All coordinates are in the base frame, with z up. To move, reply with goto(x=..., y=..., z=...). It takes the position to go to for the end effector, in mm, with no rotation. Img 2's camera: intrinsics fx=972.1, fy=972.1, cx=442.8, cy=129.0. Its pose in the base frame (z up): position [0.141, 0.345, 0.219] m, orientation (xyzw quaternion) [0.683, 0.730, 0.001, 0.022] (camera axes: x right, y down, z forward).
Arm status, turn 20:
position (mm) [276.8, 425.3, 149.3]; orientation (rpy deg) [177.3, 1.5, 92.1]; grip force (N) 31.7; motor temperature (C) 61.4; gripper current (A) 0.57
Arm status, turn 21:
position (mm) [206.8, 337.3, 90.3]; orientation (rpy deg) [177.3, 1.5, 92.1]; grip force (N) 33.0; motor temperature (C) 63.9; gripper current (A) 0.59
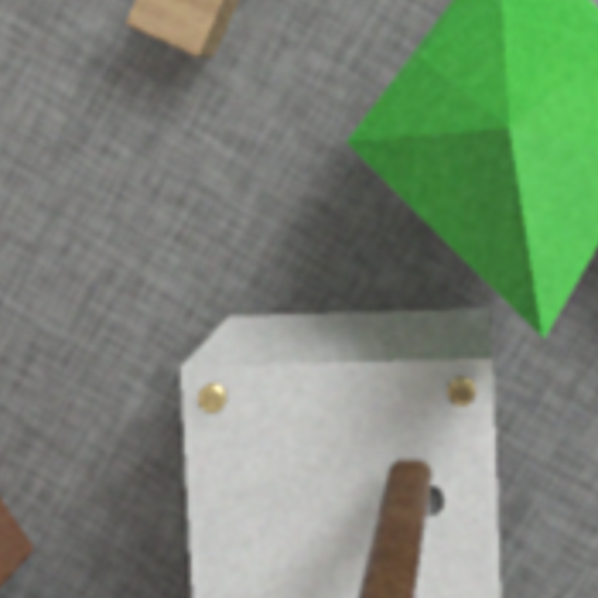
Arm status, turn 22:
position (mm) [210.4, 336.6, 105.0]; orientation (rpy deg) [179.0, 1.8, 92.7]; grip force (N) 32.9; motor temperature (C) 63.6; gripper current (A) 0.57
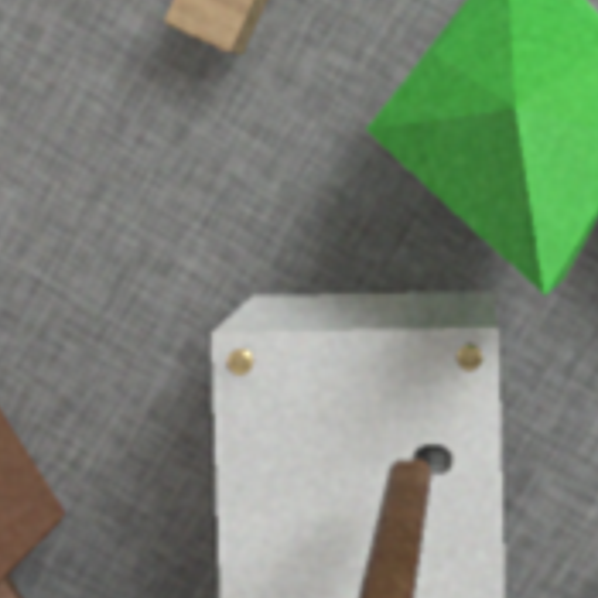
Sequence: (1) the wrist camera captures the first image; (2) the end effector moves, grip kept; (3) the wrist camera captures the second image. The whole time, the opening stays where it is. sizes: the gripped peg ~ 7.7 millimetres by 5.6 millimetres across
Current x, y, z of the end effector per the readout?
[210.4, 336.6, 105.0]
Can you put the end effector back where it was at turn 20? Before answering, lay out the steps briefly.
Now at [210.4, 336.6, 105.0]
Move by [66.4, 88.7, 44.3]
x: 210.4 + 66.4 = 276.8
y: 336.6 + 88.7 = 425.3
z: 105.0 + 44.3 = 149.3
Final answer: goto(x=276.8, y=425.3, z=149.3)
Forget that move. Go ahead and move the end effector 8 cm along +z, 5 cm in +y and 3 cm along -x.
goto(x=180.4, y=386.6, z=185.0)
